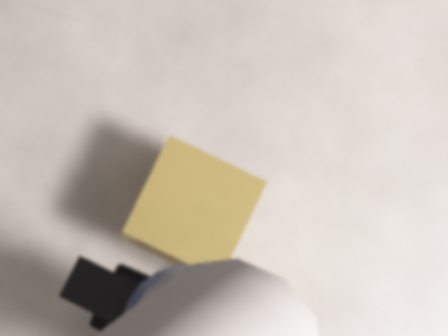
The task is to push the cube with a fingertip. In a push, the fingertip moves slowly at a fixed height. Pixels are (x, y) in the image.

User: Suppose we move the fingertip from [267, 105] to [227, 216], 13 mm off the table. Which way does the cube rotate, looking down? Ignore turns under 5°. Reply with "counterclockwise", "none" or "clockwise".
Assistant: clockwise
